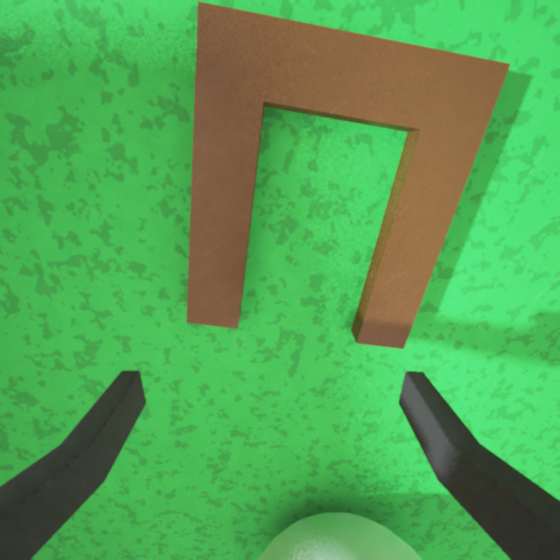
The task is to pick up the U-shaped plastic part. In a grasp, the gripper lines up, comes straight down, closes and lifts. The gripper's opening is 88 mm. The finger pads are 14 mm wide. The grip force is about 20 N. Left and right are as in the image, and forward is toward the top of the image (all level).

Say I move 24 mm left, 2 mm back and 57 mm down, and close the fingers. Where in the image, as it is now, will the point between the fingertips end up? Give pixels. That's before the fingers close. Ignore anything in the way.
(228, 311)

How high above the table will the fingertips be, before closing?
7 mm

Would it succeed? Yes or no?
Yes

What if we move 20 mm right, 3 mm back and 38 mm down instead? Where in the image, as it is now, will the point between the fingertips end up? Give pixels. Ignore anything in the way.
(317, 333)

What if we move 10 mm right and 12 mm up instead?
(305, 415)

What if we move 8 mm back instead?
(273, 406)

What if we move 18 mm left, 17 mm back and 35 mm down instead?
(236, 362)
